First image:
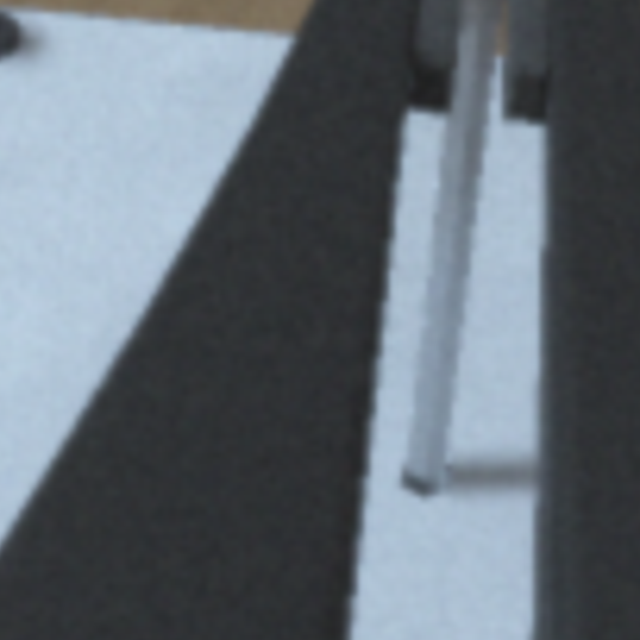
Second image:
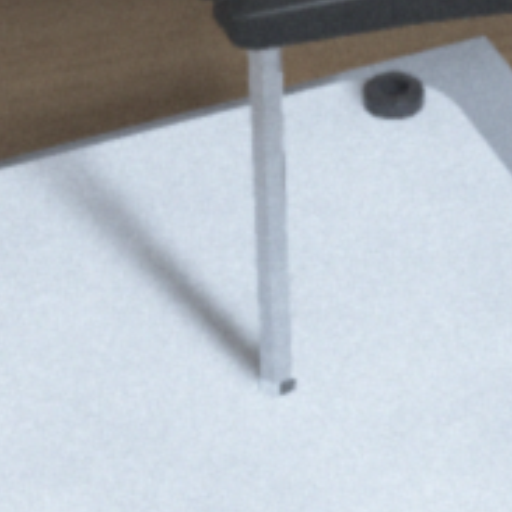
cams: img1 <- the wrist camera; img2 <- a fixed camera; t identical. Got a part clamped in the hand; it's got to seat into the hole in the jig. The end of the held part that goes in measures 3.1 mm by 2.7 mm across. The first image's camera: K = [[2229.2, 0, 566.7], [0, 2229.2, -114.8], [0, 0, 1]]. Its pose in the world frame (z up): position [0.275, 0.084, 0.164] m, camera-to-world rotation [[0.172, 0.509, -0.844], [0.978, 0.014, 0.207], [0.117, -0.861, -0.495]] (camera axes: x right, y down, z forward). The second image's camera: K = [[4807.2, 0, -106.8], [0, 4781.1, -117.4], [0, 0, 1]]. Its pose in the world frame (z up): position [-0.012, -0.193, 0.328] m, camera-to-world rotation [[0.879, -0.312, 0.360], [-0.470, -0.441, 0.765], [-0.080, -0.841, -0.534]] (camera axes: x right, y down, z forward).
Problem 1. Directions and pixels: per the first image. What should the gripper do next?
It's lined up and straight, so slide it straight in.
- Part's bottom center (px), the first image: [425, 466]
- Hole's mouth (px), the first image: [426, 477]
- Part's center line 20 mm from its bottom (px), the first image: [451, 243]
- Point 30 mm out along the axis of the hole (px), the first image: [467, 130]
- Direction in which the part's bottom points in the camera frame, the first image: [-0.12, 0.86, 0.50]
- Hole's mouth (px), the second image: [275, 383]
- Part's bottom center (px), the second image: [276, 375]
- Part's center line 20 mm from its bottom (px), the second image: [270, 199]
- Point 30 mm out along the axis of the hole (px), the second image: [263, 118]
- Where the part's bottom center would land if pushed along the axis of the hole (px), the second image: [277, 384]
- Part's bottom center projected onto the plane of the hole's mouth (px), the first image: [424, 477]
